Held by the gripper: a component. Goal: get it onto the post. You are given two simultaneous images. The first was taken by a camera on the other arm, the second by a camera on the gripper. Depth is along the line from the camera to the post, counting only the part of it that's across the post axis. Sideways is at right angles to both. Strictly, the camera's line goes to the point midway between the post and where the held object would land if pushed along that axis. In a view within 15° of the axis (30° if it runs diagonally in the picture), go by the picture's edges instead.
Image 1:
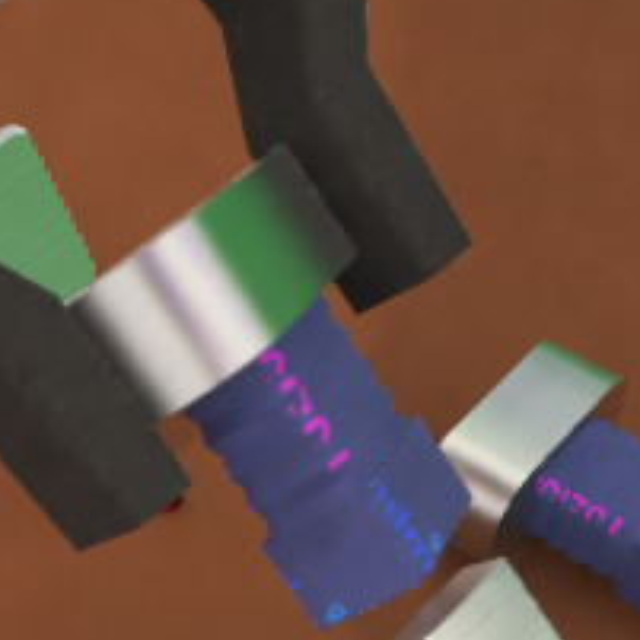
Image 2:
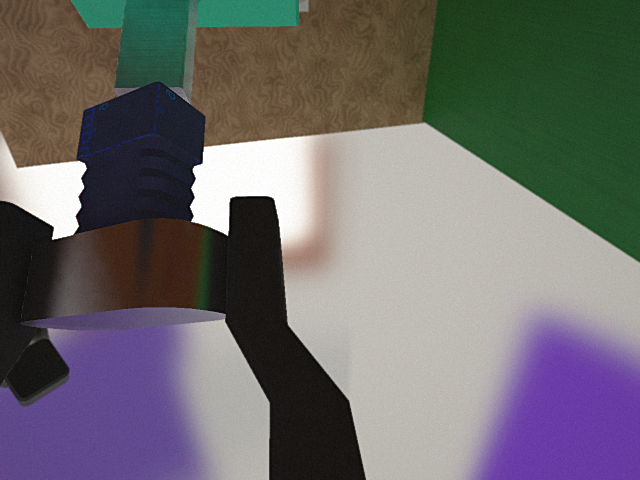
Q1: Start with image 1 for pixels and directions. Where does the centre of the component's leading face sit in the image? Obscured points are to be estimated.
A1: [399, 563]

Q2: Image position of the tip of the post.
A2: [446, 601]

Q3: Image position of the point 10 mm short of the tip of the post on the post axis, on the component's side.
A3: [400, 535]

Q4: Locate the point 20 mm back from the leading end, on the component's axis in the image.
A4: [307, 430]

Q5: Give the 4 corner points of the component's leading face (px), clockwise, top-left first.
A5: [375, 546], [476, 494], [426, 582], [318, 634]

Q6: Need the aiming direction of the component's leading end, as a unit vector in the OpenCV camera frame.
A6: [0.58, 0.80, 0.18]

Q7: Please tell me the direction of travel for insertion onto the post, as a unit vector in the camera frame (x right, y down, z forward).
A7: [0.58, 0.79, 0.18]

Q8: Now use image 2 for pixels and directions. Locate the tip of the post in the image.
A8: [153, 98]

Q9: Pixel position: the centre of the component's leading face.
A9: [145, 113]

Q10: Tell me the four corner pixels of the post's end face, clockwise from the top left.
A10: [112, 88], [182, 87], [191, 107], [126, 108]

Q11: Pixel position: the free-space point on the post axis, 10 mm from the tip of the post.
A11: [149, 133]

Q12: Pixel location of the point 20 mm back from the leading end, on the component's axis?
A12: [137, 190]

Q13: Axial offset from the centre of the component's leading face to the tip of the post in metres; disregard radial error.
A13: 0.007 m

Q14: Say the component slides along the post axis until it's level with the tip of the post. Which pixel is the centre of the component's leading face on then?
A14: [148, 89]

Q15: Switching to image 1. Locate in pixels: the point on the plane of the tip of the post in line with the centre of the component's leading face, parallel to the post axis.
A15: [428, 606]

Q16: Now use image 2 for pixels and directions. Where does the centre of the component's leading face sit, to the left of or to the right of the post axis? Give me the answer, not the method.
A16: Left

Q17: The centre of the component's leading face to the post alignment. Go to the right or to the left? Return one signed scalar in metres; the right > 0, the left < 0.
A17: +0.001

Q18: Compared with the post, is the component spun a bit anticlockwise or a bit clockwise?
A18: anticlockwise

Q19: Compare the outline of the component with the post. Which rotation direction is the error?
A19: Counterclockwise

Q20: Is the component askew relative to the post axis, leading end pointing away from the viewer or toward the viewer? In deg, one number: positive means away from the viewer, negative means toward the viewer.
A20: -0.1

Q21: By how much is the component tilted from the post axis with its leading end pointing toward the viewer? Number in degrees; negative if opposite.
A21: +0.1

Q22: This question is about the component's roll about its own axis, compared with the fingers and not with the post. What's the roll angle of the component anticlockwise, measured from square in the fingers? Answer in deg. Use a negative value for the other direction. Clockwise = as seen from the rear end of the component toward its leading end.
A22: +26.2

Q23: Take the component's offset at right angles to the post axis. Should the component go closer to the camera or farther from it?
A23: Farther

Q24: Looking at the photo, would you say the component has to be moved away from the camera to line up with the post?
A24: Yes

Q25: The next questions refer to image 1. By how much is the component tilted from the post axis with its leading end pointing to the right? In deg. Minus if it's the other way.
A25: -0.2
